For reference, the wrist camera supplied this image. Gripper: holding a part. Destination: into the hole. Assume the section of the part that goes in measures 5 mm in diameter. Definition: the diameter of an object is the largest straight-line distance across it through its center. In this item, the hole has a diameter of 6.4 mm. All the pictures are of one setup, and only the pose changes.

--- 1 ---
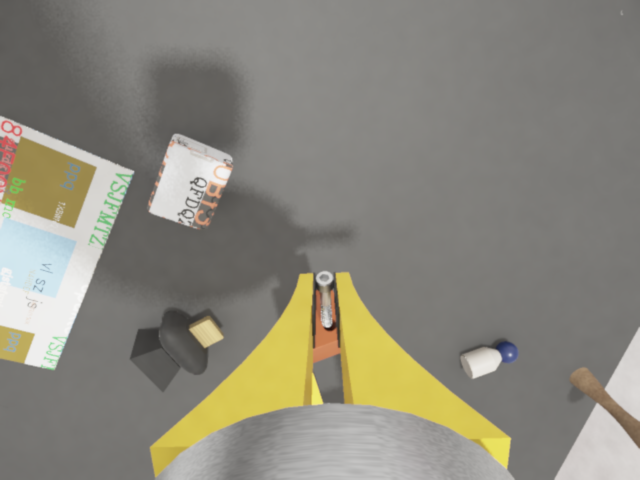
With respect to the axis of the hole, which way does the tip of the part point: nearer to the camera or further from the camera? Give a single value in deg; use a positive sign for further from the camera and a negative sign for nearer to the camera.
-13
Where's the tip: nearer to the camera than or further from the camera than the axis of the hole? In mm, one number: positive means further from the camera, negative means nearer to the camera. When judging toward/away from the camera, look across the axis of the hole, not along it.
0.1
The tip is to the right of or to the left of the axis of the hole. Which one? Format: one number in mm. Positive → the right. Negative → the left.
-1.2

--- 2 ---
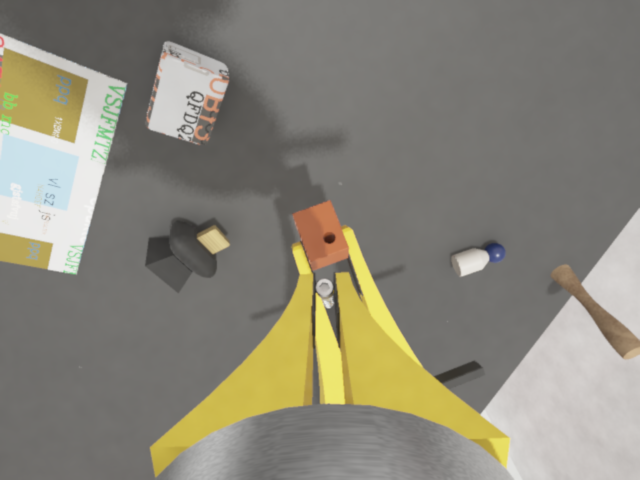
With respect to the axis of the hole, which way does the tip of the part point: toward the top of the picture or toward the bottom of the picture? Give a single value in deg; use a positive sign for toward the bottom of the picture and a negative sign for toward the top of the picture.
5
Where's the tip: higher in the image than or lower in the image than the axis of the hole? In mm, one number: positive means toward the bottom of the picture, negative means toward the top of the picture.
33.2
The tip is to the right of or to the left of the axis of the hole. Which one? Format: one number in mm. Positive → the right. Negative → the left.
-0.7

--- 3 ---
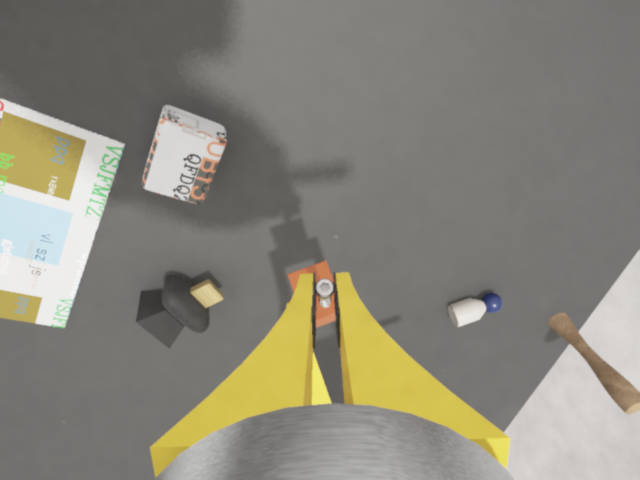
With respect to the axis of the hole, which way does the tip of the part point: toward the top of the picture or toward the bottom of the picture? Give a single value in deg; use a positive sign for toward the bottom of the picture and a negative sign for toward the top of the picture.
0
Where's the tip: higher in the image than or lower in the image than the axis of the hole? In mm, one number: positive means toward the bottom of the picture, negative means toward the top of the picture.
2.8
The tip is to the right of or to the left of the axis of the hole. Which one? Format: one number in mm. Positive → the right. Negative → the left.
0.1

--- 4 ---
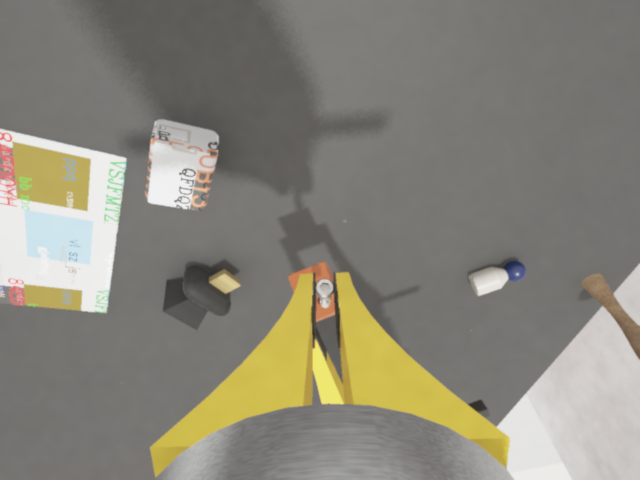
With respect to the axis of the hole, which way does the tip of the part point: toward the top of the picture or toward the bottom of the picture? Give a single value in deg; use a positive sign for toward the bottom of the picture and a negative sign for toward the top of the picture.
9
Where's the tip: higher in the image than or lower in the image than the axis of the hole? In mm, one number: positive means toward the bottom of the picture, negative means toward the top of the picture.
1.9
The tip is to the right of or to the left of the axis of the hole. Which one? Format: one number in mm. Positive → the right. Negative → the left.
3.1

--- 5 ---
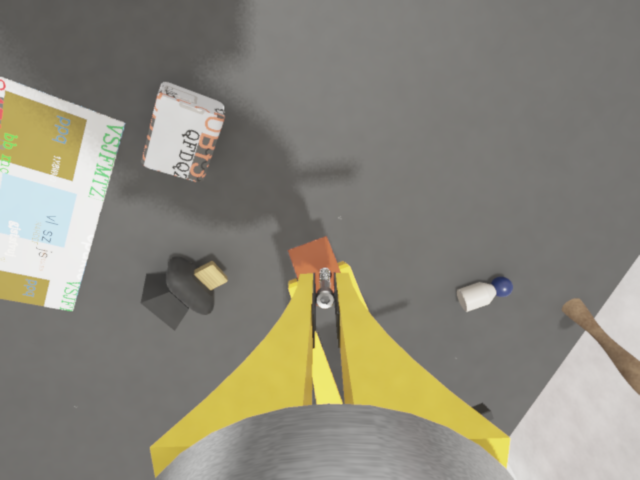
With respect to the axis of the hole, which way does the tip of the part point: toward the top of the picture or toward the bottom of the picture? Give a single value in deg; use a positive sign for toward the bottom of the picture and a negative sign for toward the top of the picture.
-35
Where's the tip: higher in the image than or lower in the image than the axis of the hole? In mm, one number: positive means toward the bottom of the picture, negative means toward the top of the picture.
-0.5
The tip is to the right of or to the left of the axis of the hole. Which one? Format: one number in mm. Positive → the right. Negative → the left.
-0.3
